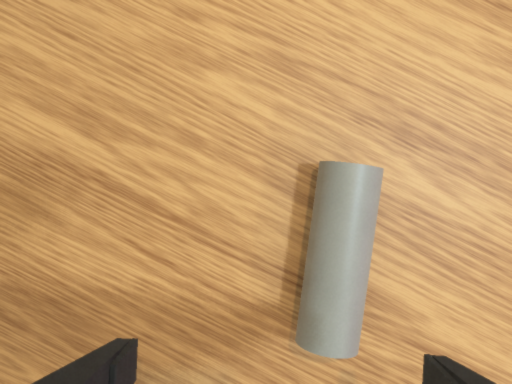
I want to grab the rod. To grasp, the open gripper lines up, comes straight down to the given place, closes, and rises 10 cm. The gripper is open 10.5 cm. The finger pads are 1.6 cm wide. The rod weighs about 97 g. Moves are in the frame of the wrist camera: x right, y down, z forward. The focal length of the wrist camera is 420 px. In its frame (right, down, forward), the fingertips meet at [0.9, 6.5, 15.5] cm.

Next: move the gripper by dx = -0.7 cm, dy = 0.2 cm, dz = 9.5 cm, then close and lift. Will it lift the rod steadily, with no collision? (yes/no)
no
